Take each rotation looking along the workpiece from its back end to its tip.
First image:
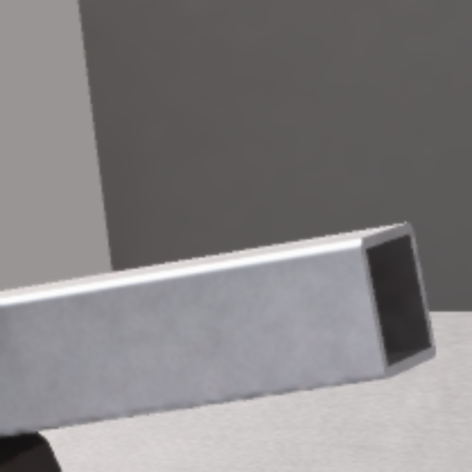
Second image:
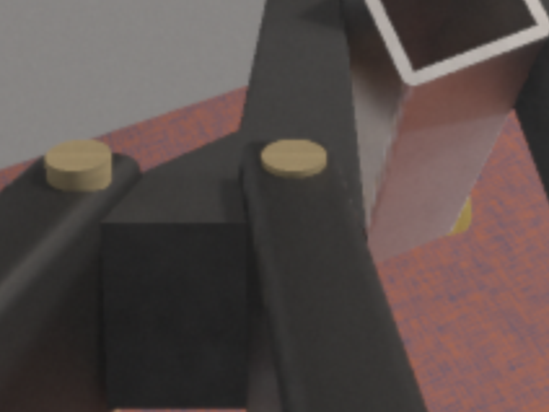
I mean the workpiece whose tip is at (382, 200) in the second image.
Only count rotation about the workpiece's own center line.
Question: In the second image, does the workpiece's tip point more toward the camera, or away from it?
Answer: away

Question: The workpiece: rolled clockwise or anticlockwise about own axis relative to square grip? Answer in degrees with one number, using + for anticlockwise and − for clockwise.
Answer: 22
